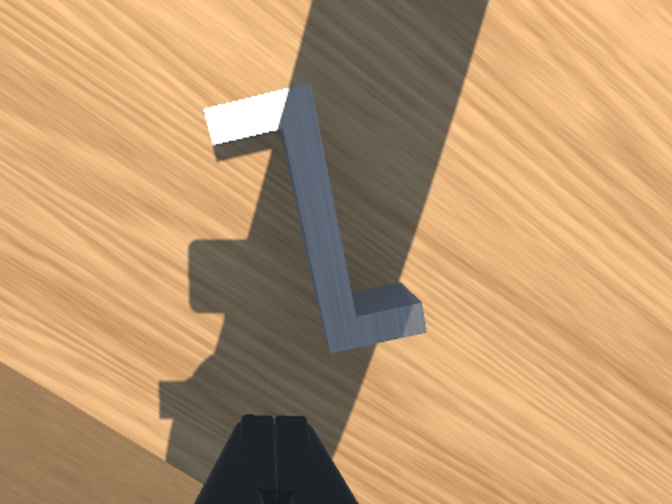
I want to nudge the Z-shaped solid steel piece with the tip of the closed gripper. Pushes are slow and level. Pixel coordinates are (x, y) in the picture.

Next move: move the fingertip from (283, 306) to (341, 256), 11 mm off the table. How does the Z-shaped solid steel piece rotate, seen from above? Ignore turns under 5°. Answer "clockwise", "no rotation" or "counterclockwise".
counterclockwise
